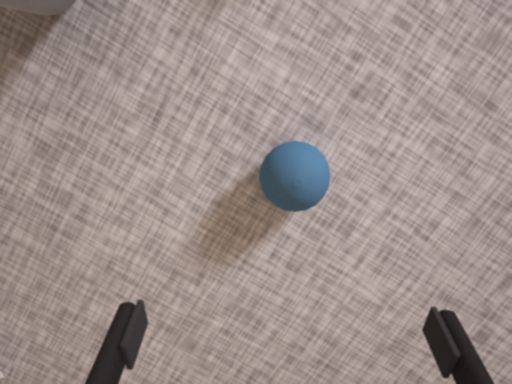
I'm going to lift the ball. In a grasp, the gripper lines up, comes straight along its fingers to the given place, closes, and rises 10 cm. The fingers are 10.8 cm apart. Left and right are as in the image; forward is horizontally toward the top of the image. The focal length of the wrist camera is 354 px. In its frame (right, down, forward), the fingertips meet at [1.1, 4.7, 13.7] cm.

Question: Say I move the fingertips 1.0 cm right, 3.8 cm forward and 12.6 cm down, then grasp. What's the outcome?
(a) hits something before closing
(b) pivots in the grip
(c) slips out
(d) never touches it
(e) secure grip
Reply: e

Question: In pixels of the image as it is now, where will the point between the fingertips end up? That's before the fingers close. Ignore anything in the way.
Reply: [289, 169]
